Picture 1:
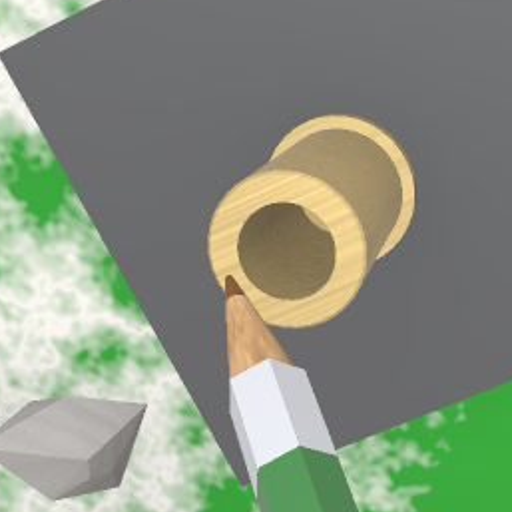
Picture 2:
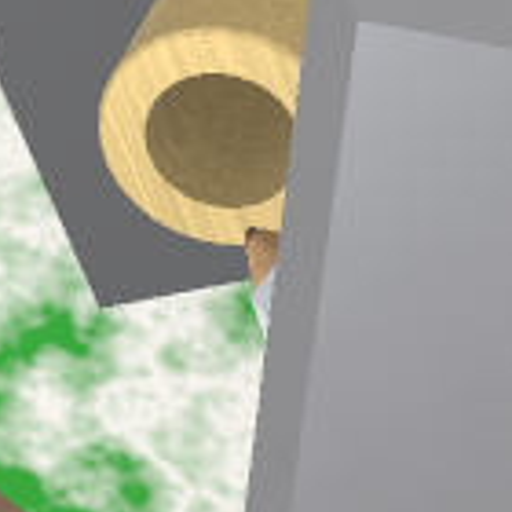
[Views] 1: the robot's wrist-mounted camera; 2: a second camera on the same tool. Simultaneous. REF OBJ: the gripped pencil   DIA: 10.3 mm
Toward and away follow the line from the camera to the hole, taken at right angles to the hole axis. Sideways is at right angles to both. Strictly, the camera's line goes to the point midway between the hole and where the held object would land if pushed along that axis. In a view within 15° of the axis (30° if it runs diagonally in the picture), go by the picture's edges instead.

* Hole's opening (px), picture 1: (286, 252)
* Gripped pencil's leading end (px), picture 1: (228, 277)
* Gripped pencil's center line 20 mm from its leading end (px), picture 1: (263, 378)
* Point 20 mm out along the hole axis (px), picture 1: (249, 292)
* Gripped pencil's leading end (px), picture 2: (250, 233)
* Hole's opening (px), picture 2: (222, 141)
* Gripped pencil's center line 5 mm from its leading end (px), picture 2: (264, 247)
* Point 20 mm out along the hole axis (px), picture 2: (154, 290)
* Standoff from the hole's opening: 1.4 mm
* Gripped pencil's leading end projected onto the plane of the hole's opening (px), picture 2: (254, 223)
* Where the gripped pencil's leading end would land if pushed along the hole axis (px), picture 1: (231, 275)

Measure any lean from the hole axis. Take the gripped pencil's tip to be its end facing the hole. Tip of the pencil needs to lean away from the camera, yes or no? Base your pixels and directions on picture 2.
No

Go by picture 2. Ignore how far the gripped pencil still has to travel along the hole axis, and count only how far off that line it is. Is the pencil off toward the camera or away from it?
away

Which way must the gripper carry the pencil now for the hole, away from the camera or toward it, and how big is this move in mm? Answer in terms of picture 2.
Toward the camera, 6.5 mm.

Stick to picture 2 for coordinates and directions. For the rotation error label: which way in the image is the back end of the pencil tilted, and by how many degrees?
Right, 17°

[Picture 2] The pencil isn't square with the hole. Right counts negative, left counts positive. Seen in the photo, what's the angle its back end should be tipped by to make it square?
17°

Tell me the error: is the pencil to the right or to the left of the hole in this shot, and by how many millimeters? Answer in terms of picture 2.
To the right, 5.1 millimeters

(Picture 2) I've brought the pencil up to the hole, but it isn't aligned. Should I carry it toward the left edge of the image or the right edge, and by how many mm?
The left edge, 5.1 mm
